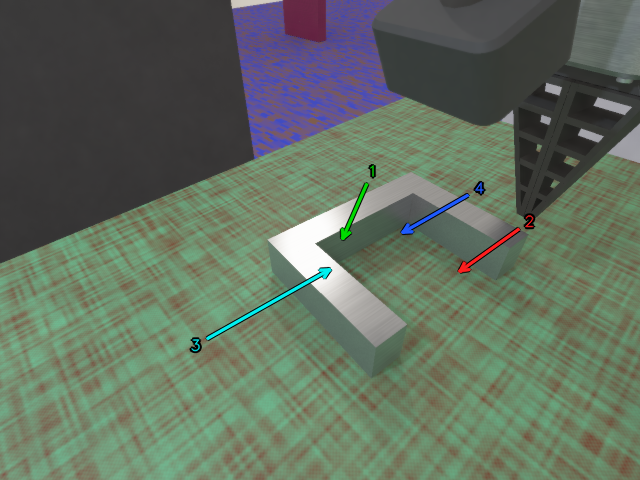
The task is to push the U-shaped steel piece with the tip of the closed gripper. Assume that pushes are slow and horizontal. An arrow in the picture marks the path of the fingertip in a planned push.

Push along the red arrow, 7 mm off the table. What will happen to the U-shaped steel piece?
It slides, and turns clockwise by about 15° (seen from above).

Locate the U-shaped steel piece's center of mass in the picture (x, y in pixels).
(382, 244)
